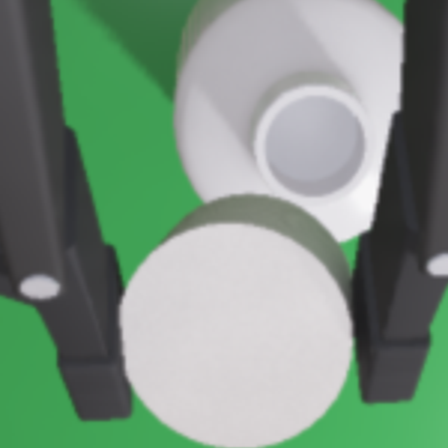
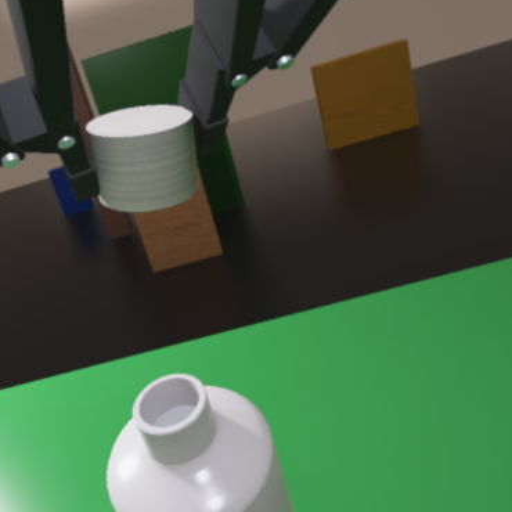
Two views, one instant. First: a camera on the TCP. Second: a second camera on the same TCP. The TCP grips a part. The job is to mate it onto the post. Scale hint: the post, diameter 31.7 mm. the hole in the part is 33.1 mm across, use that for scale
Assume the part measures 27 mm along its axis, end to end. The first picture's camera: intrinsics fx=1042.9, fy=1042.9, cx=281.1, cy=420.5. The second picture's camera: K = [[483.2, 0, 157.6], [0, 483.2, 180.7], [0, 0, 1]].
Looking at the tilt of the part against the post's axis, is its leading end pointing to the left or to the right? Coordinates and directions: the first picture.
right
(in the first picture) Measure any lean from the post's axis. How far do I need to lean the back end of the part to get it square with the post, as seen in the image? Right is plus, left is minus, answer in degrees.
9°
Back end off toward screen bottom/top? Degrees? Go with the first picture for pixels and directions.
Toward screen top, 6°
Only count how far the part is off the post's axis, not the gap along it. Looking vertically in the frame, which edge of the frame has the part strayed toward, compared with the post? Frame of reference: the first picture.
The bottom edge
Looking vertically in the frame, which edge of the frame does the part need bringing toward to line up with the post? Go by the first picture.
The top edge
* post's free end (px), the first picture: (315, 147)
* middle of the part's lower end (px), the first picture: (252, 295)
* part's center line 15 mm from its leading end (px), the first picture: (242, 319)
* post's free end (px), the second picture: (169, 401)
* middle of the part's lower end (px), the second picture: (149, 189)
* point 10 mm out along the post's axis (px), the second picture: (161, 382)
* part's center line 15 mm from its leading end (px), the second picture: (143, 151)
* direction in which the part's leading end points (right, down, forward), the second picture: [0.12, 0.92, 0.38]
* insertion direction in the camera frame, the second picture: [0.29, 0.91, 0.30]
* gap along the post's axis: 87.2 mm
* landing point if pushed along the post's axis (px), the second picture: (210, 374)
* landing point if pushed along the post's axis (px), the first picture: (235, 168)
